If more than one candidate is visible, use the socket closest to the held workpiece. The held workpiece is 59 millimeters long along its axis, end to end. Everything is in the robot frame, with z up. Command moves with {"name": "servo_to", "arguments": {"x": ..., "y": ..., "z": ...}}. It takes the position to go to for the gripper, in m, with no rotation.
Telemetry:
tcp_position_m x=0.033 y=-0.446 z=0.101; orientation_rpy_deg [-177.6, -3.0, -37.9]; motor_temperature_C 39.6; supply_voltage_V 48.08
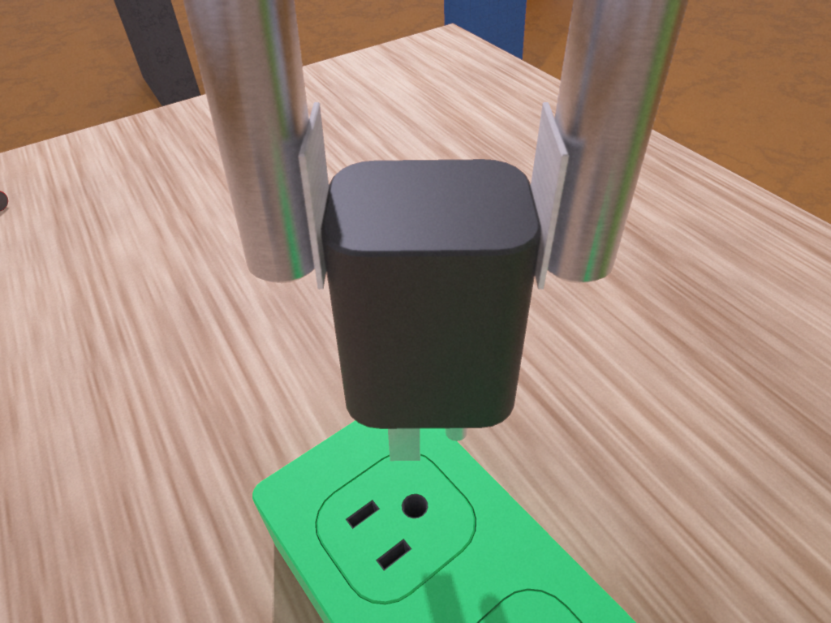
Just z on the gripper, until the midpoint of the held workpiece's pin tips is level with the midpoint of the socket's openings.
{"name": "servo_to", "arguments": {"x": 0.033, "y": -0.446, "z": 0.076}}
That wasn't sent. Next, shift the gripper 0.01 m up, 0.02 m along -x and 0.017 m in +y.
{"name": "servo_to", "arguments": {"x": 0.013, "y": -0.429, "z": 0.111}}
